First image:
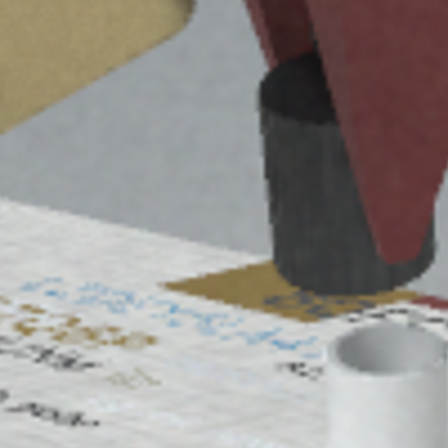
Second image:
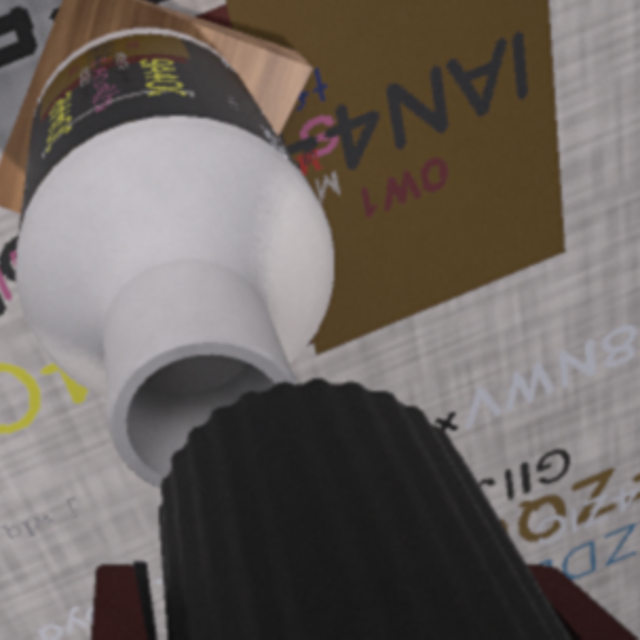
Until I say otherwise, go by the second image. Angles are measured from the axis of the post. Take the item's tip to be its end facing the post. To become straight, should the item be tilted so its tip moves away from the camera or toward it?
It should be tilted so its tip moves toward the camera.

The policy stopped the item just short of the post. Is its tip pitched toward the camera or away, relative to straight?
Its tip is pitched away from the camera.

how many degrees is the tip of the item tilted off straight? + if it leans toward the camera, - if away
-4°

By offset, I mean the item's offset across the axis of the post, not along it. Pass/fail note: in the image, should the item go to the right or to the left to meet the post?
To the left

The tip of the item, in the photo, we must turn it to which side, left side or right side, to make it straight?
left

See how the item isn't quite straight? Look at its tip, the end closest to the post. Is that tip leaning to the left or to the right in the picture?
Right

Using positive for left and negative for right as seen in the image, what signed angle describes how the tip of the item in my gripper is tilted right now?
-2°
